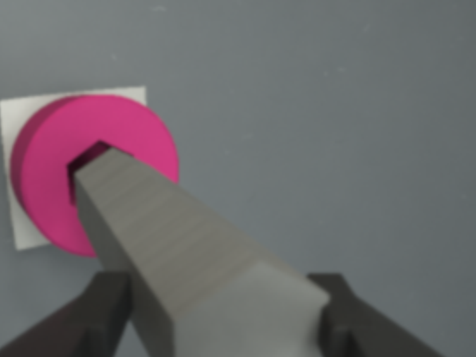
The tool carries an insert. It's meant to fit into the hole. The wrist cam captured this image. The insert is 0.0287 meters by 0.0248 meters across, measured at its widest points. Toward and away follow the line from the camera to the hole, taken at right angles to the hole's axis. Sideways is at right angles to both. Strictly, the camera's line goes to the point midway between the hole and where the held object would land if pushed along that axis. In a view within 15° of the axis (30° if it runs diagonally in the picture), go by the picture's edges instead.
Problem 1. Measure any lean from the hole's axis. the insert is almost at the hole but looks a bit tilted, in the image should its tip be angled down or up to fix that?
its tip should be angled down.
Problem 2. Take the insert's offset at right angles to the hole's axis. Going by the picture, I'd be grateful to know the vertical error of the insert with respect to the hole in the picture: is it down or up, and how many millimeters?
Down, 2 mm
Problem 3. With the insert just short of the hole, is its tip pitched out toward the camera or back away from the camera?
Back away from the camera
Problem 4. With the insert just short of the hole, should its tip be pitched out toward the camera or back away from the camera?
Out toward the camera
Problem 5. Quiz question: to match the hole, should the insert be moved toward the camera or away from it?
Away from it
